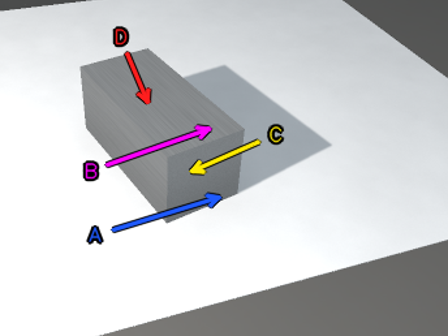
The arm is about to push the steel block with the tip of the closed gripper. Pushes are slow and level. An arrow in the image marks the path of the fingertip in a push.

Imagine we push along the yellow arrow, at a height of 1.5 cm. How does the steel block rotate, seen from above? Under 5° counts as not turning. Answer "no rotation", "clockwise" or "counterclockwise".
clockwise
